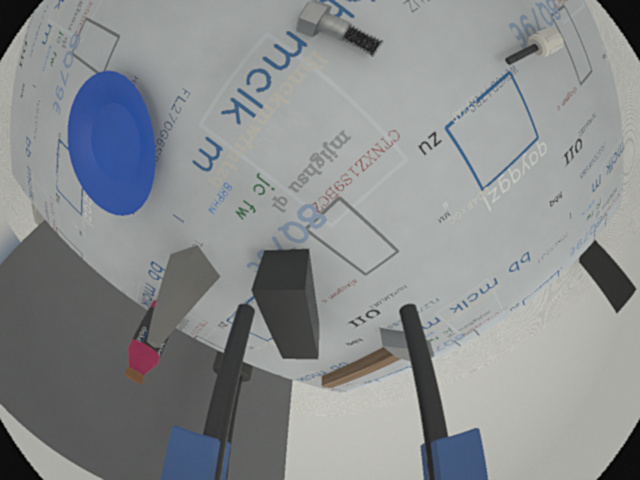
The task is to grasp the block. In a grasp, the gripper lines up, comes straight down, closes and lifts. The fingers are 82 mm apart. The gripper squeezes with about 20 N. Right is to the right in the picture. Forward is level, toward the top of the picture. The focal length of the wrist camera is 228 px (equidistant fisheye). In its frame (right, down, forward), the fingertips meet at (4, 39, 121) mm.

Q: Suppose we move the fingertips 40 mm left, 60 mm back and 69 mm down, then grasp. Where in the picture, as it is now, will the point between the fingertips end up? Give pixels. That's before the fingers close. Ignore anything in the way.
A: (284, 289)

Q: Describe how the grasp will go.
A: It's held firmly, and lifts cleanly.
